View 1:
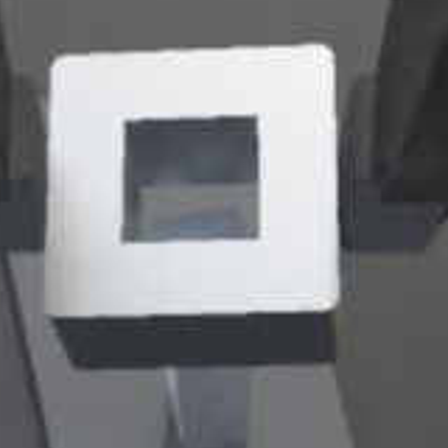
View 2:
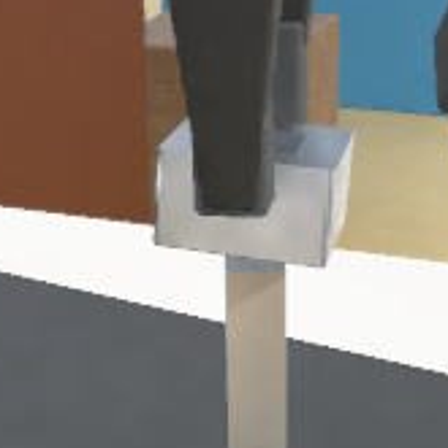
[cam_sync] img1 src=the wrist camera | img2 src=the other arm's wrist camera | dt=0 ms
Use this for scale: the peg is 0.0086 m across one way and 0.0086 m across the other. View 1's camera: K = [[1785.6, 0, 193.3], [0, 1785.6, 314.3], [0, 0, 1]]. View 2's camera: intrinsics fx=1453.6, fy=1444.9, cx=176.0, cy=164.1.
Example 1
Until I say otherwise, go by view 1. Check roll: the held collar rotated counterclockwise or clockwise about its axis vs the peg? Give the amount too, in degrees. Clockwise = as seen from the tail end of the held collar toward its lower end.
Clockwise, 13°
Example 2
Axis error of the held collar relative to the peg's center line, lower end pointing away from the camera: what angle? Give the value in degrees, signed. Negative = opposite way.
-5
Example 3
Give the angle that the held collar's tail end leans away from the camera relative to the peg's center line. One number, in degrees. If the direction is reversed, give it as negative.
+5
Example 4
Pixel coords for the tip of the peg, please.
[203, 254]
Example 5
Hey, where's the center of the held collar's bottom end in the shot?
[204, 243]
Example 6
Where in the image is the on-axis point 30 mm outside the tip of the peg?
[200, 134]
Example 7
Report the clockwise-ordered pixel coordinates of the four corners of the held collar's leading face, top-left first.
[76, 129], [334, 119], [340, 365], [69, 372]
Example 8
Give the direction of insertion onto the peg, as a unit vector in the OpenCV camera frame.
[0.01, 0.28, 0.96]
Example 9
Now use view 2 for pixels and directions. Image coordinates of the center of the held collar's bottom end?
[252, 232]
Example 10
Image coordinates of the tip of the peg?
[254, 259]
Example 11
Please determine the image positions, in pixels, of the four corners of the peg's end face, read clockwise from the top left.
[224, 249], [281, 247], [286, 270], [226, 271]
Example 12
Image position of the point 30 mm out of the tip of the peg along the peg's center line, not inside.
[253, 61]
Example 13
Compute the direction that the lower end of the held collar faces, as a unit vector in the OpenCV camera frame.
[-0.07, 0.96, 0.27]
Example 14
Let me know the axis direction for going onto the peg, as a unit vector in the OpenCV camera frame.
[0.02, 0.95, 0.32]
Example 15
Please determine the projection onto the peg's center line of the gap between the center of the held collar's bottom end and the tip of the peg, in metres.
0.0044 m
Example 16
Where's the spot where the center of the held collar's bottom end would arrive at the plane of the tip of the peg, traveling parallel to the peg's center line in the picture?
[252, 259]
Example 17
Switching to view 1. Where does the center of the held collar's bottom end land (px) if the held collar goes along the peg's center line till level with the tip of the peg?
[204, 258]
